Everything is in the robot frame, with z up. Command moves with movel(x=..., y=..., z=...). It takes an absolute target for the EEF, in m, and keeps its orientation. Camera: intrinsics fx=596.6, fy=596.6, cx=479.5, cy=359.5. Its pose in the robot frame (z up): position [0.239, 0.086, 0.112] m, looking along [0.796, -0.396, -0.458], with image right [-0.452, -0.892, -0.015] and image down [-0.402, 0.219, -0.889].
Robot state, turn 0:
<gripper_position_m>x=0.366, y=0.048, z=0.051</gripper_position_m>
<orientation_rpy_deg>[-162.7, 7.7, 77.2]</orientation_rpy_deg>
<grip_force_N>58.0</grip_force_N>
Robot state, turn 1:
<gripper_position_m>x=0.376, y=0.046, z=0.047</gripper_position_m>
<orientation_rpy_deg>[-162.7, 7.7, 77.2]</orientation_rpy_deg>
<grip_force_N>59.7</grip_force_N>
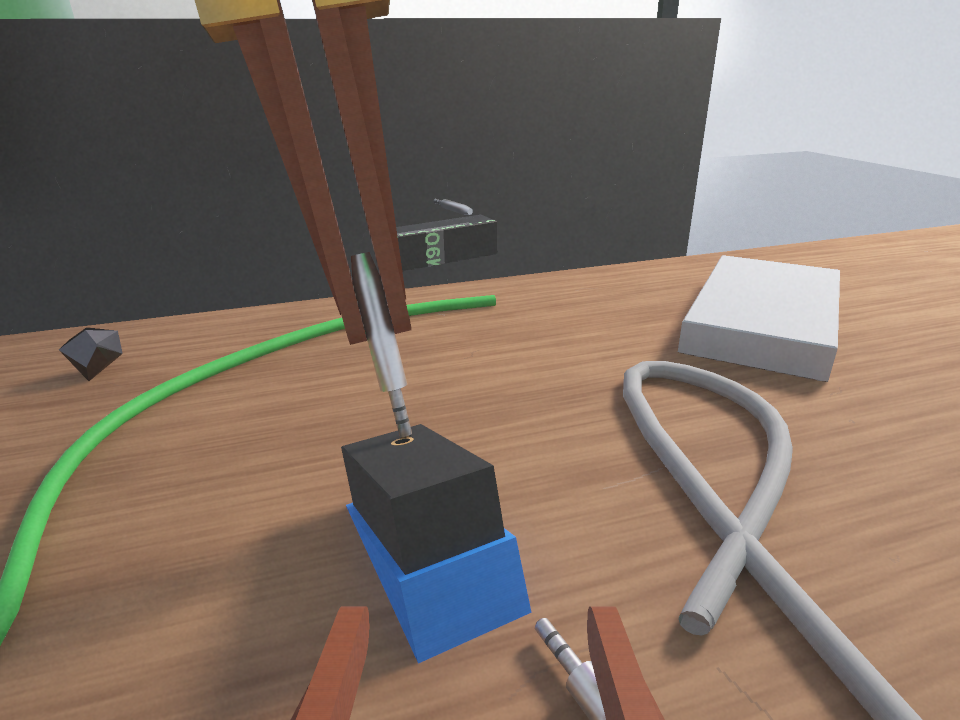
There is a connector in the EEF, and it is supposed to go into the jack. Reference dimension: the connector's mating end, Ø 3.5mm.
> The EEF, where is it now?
x=0.376, y=0.046, z=0.047
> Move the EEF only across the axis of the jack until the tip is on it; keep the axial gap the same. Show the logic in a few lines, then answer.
Now at x=0.376, y=0.046, z=0.047
Move by x=-0.003, y=0.002, z=0.001
x: 0.376 - 0.003 = 0.373
y: 0.046 + 0.002 = 0.048
z: 0.047 + 0.001 = 0.048
Answer: movel(x=0.373, y=0.048, z=0.048)
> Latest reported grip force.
59.7 N
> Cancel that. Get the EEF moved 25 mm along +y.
movel(x=0.376, y=0.071, z=0.047)
